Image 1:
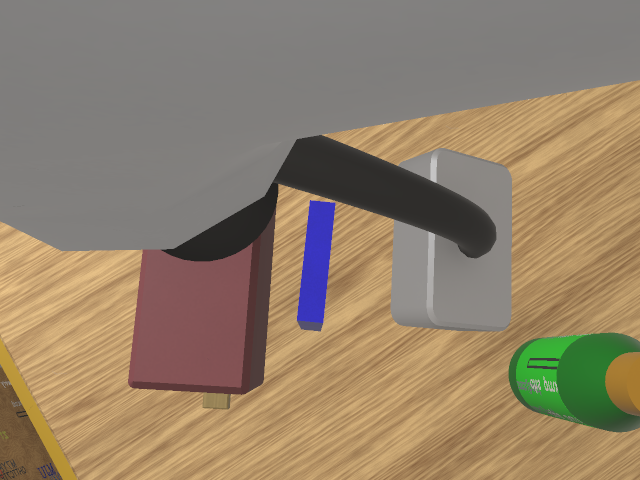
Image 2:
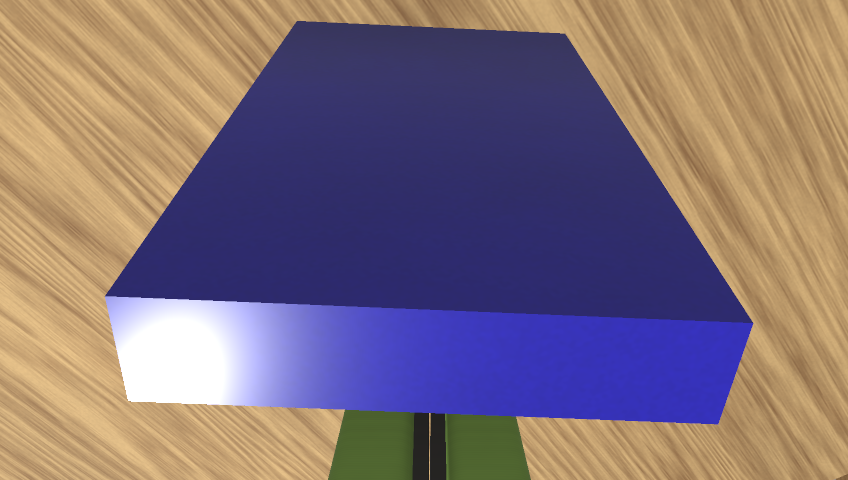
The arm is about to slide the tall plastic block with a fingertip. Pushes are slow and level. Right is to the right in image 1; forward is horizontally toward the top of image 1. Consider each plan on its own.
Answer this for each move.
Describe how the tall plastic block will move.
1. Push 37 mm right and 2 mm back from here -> It starts to tip over.
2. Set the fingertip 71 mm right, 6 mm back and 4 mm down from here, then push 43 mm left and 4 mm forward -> It starts to tip over.
